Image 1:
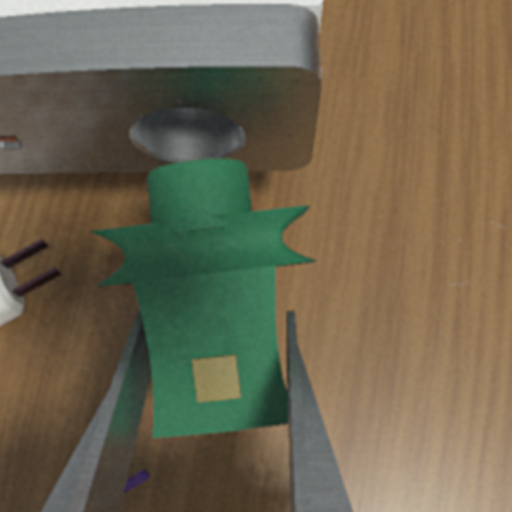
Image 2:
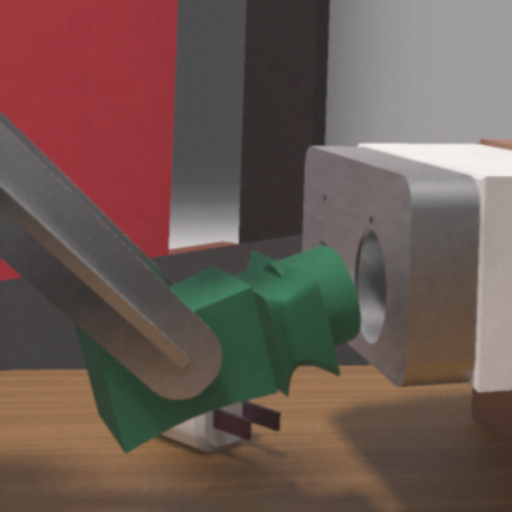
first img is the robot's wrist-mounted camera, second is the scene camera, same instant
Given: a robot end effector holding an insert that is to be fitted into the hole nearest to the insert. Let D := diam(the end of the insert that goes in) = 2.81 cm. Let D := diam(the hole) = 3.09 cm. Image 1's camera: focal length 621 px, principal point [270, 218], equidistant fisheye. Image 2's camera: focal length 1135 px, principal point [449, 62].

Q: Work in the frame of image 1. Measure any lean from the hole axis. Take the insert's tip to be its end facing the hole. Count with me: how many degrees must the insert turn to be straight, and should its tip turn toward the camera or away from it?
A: 14.8 degrees, away from the camera.
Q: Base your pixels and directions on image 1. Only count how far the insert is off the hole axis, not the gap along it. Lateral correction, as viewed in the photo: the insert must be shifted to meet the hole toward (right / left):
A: Left
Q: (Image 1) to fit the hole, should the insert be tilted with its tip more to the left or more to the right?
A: right
